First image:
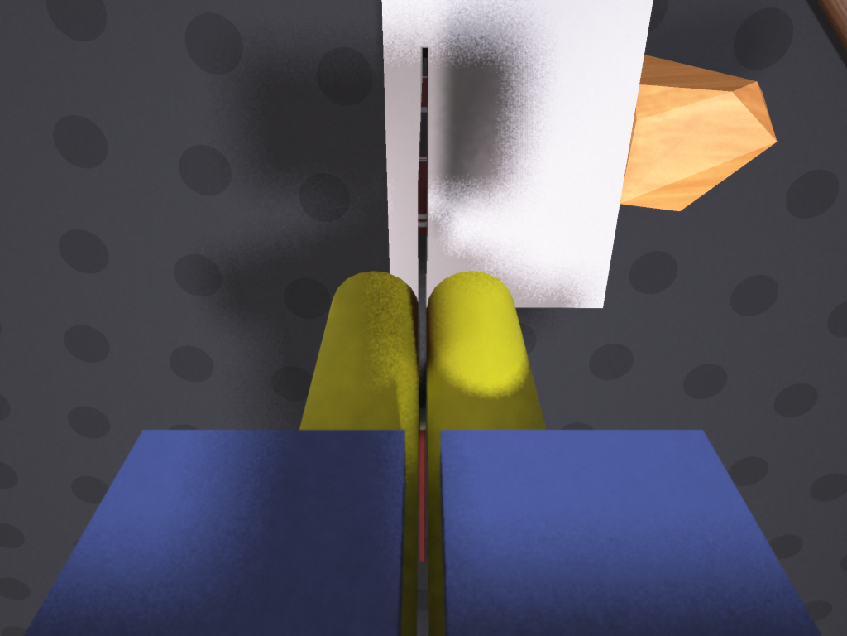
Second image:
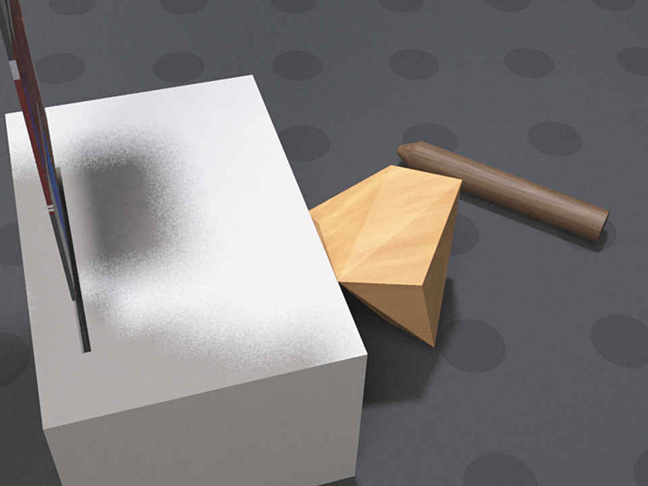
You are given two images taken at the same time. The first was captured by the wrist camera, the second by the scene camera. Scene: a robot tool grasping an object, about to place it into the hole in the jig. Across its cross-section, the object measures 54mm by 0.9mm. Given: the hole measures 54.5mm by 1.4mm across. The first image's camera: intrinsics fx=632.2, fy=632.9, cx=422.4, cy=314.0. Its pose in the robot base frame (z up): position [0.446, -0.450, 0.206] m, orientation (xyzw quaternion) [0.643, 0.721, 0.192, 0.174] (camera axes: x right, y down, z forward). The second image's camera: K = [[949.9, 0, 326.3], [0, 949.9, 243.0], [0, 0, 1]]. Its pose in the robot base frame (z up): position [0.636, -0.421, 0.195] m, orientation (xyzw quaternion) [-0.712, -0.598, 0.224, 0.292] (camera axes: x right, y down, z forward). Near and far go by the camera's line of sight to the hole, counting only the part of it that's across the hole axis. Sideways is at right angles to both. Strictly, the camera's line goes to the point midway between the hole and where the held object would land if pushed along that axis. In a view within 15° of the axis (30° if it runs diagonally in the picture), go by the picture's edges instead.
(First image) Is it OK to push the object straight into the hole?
Yes. It's lined up and straight, so push it straight in.
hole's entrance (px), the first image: (425, 162)
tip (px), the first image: (424, 180)
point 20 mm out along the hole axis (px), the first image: (425, 188)
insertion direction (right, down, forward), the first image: [0.00, -0.50, 0.87]
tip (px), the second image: (58, 201)
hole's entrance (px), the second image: (70, 250)
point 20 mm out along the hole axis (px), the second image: (53, 180)
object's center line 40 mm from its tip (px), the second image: (15, 30)
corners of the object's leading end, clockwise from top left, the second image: (43, 122), (47, 121), (76, 295), (71, 296)
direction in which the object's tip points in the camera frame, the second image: [-0.03, 0.69, 0.73]
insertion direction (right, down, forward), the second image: [-0.03, 0.68, 0.73]
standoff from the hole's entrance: 14.5 mm
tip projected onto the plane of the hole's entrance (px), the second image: (70, 250)
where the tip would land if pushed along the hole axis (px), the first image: (424, 162)
